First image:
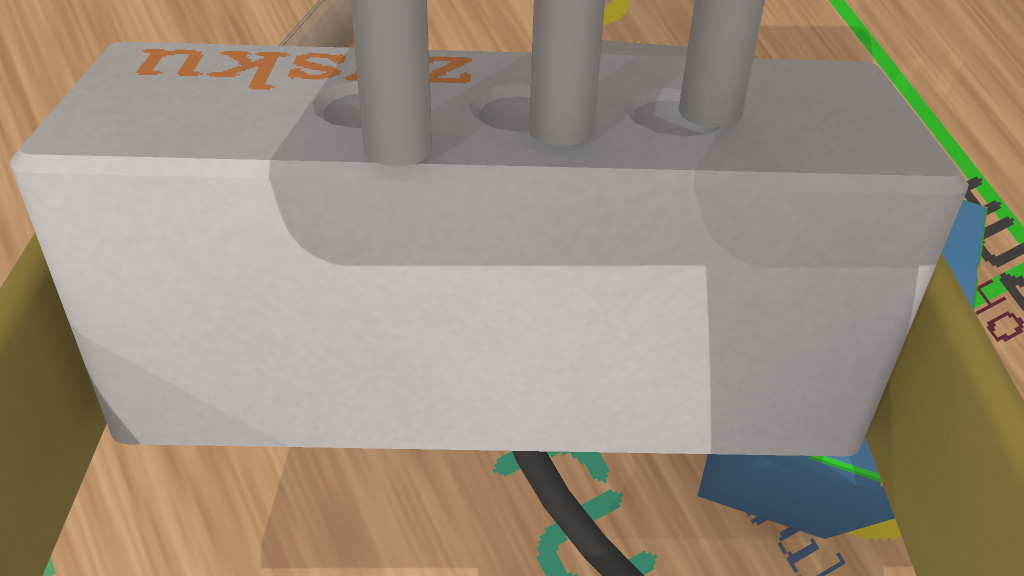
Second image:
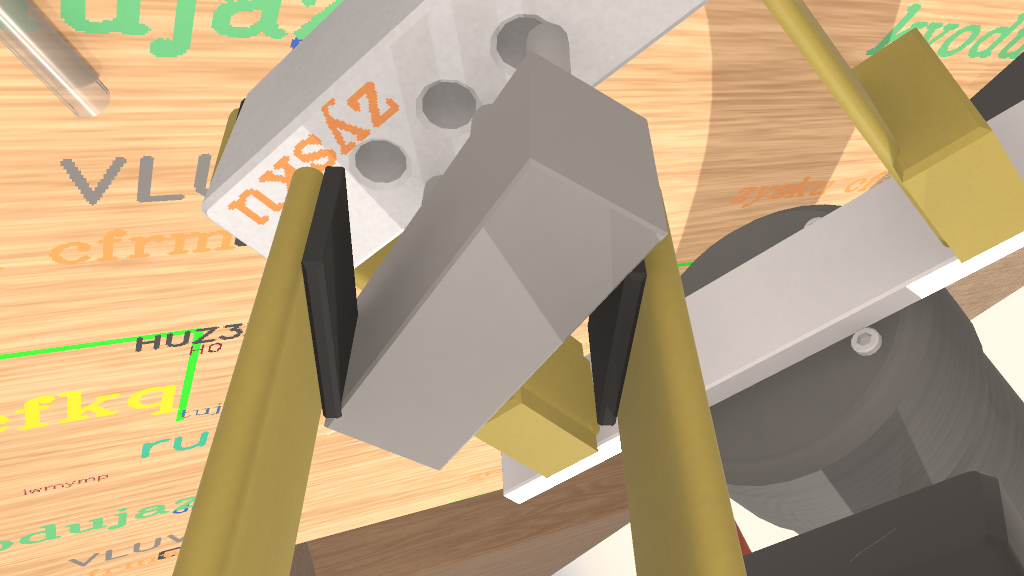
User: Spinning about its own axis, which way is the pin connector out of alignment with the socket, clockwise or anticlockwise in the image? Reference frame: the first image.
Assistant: It's out anticlockwise.
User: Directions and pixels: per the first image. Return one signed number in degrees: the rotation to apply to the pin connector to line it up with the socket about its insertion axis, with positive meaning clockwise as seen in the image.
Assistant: 16
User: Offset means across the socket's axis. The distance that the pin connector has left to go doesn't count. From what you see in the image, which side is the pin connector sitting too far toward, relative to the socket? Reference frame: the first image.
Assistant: The right
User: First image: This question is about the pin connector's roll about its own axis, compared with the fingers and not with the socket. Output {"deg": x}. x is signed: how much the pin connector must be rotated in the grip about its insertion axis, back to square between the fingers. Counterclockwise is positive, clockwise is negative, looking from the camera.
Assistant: {"deg": 29}
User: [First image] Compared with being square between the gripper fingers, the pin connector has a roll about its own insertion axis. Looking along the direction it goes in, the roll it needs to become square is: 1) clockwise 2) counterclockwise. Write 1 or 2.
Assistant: 2
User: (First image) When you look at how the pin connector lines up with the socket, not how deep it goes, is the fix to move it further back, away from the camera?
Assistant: Yes
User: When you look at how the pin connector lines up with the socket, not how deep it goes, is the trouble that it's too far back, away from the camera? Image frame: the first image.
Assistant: No
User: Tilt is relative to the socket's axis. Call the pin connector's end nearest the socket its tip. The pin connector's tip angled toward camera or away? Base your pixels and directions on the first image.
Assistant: toward
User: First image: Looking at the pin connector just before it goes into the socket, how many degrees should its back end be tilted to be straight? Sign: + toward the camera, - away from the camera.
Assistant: +2°
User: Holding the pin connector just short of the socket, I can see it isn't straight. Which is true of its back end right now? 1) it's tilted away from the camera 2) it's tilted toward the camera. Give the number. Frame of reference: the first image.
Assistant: 1
